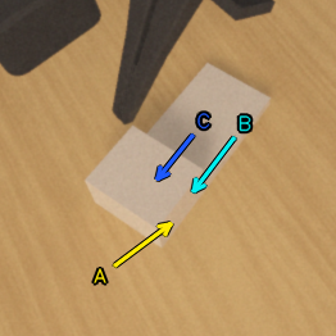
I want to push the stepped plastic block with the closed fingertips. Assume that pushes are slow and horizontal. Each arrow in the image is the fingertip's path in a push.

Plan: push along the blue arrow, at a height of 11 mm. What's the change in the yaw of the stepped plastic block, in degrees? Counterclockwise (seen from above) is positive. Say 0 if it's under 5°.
0
